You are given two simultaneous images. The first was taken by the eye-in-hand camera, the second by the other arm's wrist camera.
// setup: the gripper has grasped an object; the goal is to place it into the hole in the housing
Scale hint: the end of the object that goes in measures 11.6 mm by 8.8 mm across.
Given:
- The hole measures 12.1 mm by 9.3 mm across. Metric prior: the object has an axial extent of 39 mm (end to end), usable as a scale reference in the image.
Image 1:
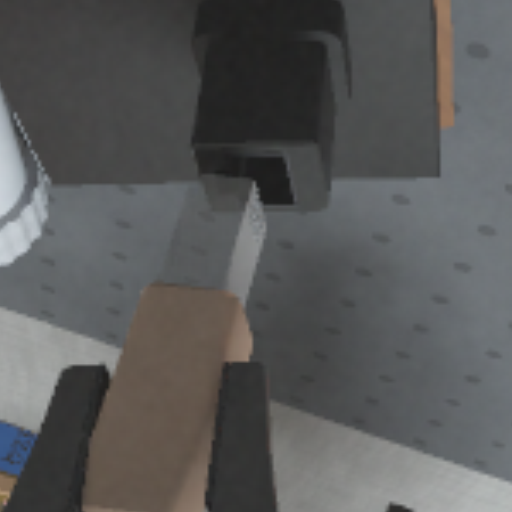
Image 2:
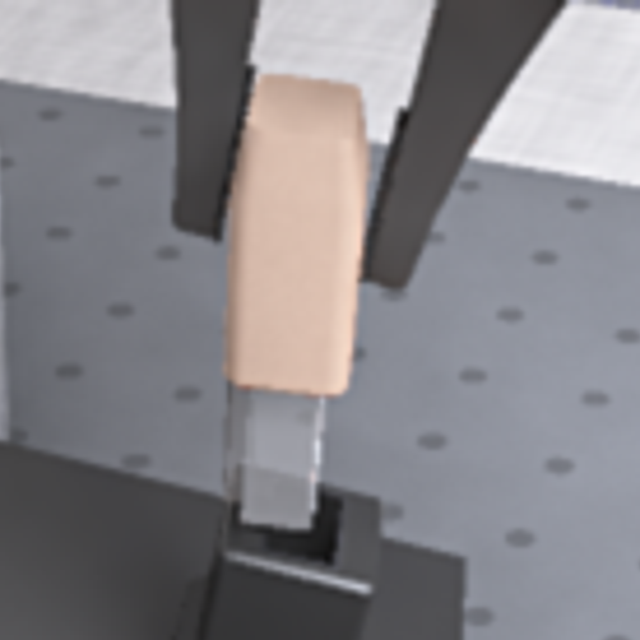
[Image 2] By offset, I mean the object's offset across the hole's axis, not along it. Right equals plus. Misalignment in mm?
-3.0 mm
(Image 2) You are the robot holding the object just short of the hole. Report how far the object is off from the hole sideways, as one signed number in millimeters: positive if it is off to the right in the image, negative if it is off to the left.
-3.0 mm
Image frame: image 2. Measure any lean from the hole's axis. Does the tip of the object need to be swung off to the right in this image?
No.
